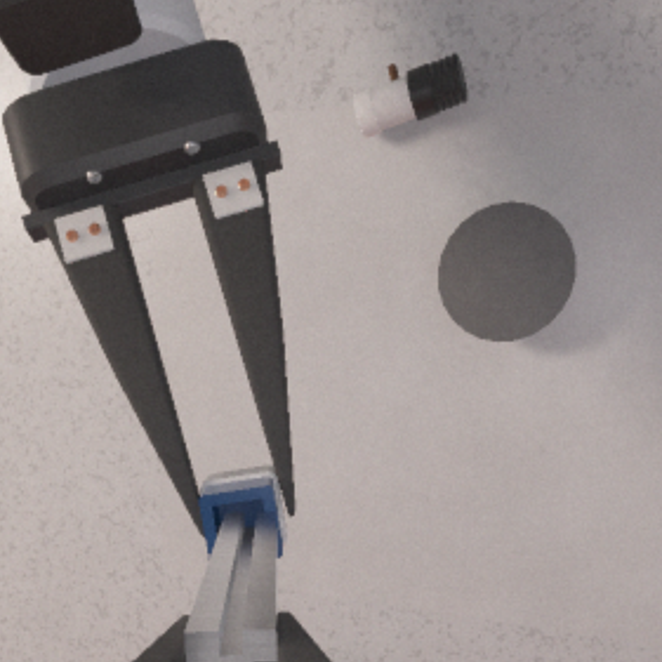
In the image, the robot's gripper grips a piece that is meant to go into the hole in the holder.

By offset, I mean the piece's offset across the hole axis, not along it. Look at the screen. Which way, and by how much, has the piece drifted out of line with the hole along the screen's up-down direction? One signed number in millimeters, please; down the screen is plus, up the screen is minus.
+2.6 mm
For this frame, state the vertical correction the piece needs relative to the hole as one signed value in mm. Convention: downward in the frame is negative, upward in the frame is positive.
+2.6 mm
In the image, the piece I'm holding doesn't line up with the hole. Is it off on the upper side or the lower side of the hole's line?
lower
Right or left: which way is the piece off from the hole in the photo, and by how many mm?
Right, 3.2 mm
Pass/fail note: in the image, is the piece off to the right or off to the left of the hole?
Off to the right
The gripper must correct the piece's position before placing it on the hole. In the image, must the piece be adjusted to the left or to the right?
To the left
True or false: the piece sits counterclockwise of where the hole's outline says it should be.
False.
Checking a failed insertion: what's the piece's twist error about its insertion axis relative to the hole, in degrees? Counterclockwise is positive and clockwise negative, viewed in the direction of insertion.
-7°
